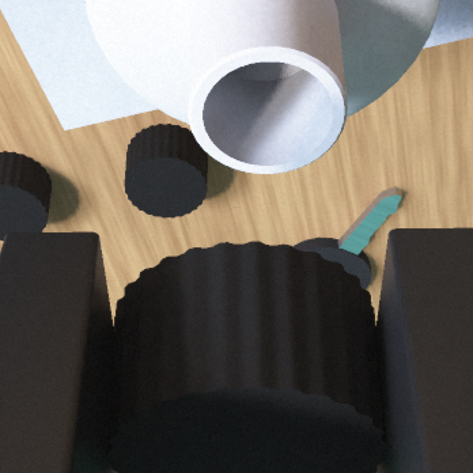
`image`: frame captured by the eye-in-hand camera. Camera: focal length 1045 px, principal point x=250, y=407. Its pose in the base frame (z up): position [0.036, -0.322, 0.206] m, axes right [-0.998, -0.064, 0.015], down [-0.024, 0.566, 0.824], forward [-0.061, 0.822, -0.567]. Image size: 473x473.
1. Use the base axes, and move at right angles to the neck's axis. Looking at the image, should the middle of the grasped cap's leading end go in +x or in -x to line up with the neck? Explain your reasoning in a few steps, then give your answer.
Move right ≈ 2.6 mm, along [-1.00, -0.09, 0.00]
Move away from the camera ≈ 4.4 mm, along [-0.09, 1.00, 0.00]
x: 2.6 × -1.0 + 4.4 × -0.09 = -3.0 mm
So: -x

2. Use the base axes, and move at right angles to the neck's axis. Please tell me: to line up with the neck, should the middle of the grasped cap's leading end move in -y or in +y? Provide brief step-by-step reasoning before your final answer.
Move right ≈ 2.6 mm, along [-1.00, -0.09, 0.00]
Move away from the camera ≈ 4.4 mm, along [-0.09, 1.00, 0.00]
y: 2.6 × -0.09 + 4.4 × 1.0 = 4.2 mm
So: +y

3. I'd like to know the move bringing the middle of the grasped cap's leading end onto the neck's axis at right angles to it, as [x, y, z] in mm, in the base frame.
[-3.0, 4.2, 0.0]

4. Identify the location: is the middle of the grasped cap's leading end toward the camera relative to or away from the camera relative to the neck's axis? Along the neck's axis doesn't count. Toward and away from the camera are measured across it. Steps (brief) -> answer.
Leading end at x=244, y=322, neck at x=267, y=116
Gap along the axis ≈ 30.0 mm
Pushed straight on, it lands at x=240, y=80
Its miss has a component of 36.3 px toward the camera
Scale that way ≈ 8.25 px/mm
Offset = 36.3 / 8.25 = 4.4 mm
So: toward

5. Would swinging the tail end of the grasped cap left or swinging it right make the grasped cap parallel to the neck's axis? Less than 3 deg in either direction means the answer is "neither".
neither

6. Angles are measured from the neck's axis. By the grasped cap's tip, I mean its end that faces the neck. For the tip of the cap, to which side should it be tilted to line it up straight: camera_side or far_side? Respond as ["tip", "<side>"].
["tip", "far_side"]

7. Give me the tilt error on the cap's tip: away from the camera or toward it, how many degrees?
Toward the camera, 5°

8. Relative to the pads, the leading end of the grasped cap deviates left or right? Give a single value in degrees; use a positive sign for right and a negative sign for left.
-1

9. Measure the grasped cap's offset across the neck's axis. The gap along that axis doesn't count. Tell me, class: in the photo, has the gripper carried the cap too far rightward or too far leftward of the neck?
It has carried it too far leftward.

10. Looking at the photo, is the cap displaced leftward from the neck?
Yes

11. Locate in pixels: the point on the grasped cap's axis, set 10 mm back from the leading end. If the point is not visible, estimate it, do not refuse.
x=247, y=432

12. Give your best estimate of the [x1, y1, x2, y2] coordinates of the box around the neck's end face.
[188, 49, 347, 175]

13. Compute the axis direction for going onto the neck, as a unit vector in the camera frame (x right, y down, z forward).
[-0.02, -0.82, 0.57]

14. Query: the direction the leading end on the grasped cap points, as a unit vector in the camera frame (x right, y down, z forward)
[-0.02, -0.87, 0.49]

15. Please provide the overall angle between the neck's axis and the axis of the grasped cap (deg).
5 deg
